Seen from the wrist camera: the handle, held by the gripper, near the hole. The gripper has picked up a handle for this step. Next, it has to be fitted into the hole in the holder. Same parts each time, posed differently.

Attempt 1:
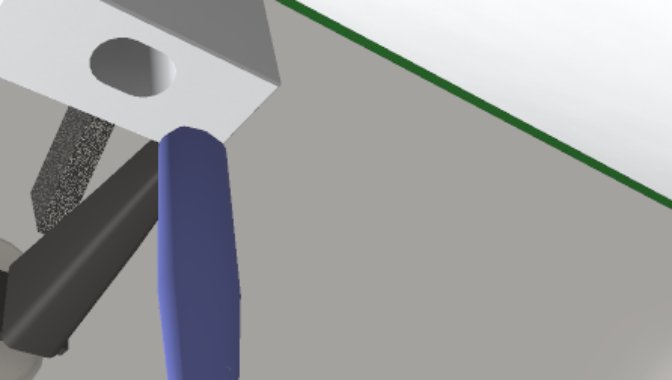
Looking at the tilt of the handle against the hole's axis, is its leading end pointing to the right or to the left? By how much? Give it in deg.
Right, 3°

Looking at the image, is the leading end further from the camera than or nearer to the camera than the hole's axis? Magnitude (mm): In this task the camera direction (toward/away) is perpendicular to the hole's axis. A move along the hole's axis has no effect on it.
Further, 7.0 mm

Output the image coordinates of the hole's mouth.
(133, 68)

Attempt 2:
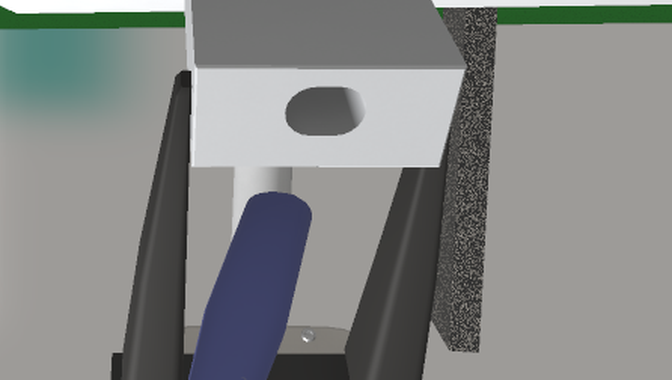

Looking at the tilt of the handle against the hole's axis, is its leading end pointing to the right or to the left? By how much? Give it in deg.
Right, 11°

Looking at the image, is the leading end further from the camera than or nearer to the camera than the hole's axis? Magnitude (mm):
Further, 1.4 mm

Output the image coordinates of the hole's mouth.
(325, 111)

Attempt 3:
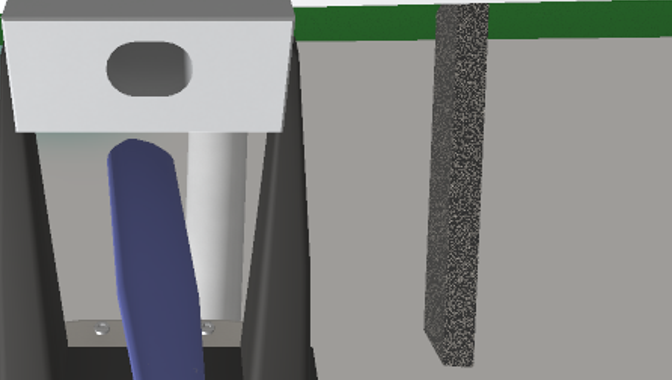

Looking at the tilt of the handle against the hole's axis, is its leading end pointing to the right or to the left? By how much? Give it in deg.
Left, 5°

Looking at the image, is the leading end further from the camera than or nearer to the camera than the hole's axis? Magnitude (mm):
Further, 8.3 mm

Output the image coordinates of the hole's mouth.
(149, 69)

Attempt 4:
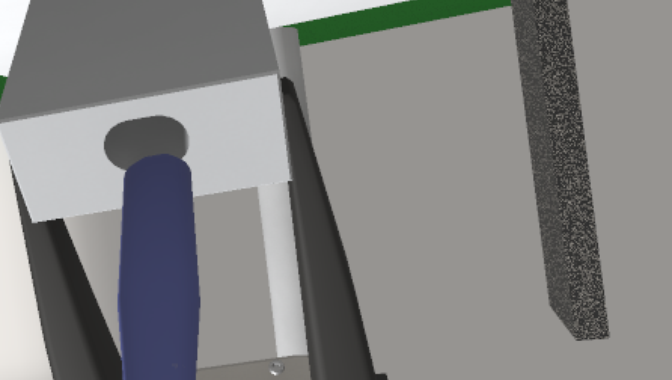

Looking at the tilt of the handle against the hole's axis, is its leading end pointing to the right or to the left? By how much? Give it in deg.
0°

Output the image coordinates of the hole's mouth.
(146, 144)

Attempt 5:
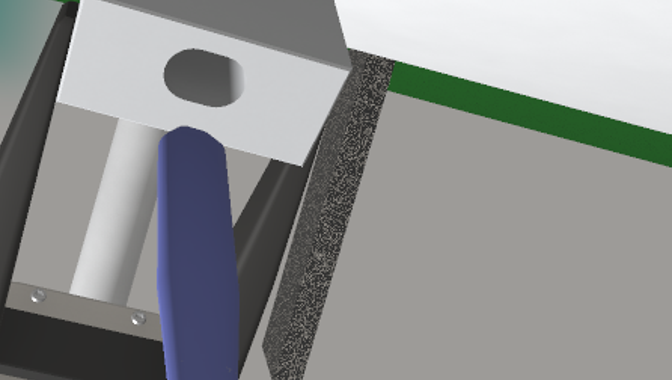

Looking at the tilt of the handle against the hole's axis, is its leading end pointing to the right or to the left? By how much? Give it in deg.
Left, 2°

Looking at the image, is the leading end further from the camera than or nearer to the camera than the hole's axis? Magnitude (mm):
Further, 1.2 mm

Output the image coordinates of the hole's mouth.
(205, 78)

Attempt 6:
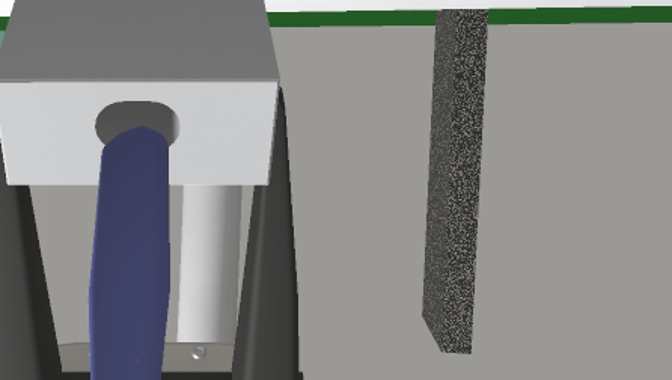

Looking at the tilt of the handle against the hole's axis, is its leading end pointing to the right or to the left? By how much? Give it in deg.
0°

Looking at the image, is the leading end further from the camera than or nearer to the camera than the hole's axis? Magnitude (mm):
Nearer, 4.3 mm

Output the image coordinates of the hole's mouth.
(137, 127)

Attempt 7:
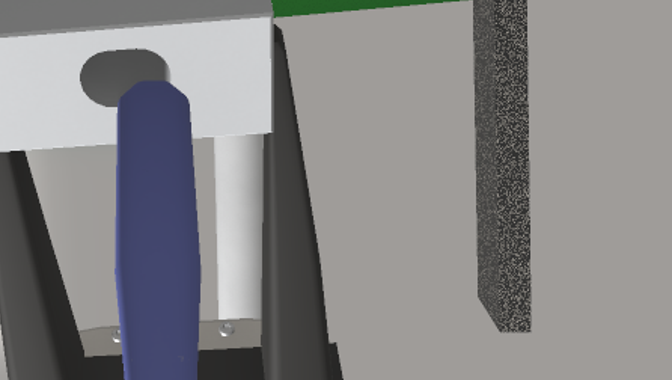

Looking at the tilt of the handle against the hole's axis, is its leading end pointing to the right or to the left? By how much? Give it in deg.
Left, 2°

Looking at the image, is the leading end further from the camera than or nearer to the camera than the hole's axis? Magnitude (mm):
Nearer, 2.4 mm

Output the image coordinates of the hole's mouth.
(125, 78)

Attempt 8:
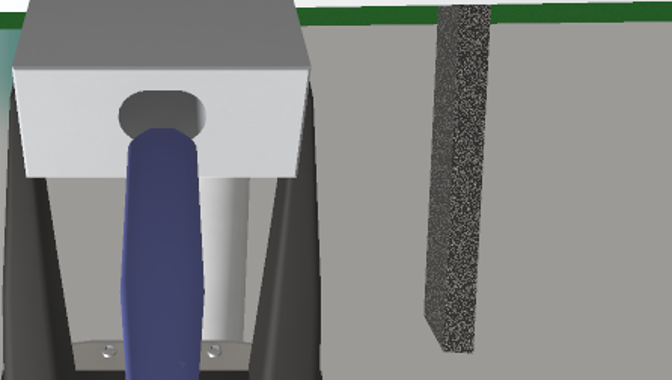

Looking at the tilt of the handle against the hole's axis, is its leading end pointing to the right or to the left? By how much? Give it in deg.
0°

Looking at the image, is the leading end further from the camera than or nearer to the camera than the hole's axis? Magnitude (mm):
0.0 mm

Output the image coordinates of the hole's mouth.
(162, 117)
